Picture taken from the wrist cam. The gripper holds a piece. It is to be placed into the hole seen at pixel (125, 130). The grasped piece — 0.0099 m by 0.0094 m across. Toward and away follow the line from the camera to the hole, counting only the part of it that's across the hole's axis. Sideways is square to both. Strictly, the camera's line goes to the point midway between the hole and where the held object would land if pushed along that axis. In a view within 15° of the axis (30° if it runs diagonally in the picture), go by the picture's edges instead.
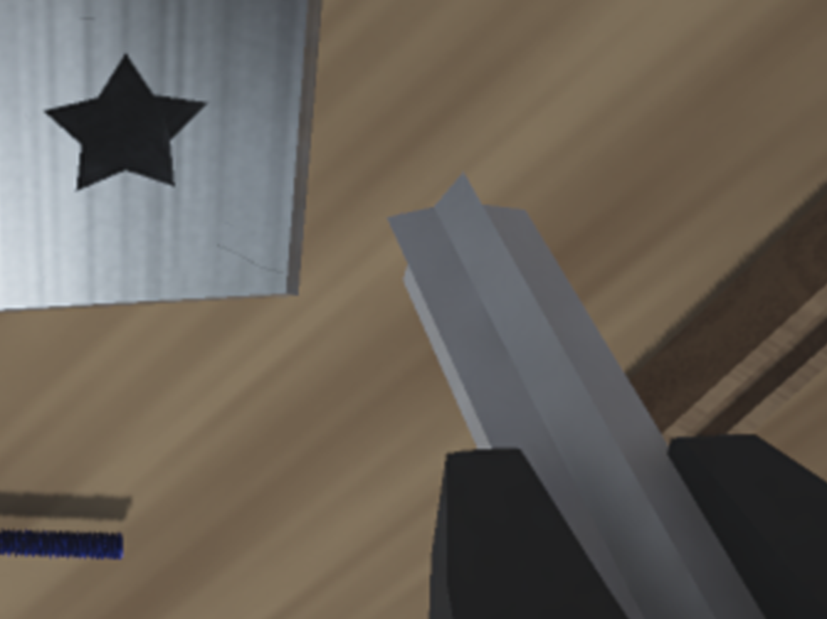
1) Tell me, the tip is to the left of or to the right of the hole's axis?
right
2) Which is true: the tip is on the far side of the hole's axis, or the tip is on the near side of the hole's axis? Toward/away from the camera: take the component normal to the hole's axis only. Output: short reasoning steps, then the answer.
Tip at (452, 231), hole at (125, 130)
Gap along the axis ≈ 2.8 mm
Pushed straight in, it lands at (440, 209)
Its miss has a component of 188.6 px to the far side
Scale that way ≈ 11.78 px/mm
Offset = 188.6 / 11.78 = 16.0 mm
So: far side
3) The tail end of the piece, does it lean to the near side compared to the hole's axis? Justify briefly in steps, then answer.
Tip at (452, 231)
30 mm back along its center line: (637, 588)
If it were straight, that would be at (643, 563)
The difference has a component of 23.3 px to the far side
At about 12.86 px/mm, that's 23.3 / 12.86 = 1.8 mm
Its tail end leans asin(1.8 / 30) = 3° that way, so its tip points to the near side
So: no
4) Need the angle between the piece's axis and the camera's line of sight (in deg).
42 deg
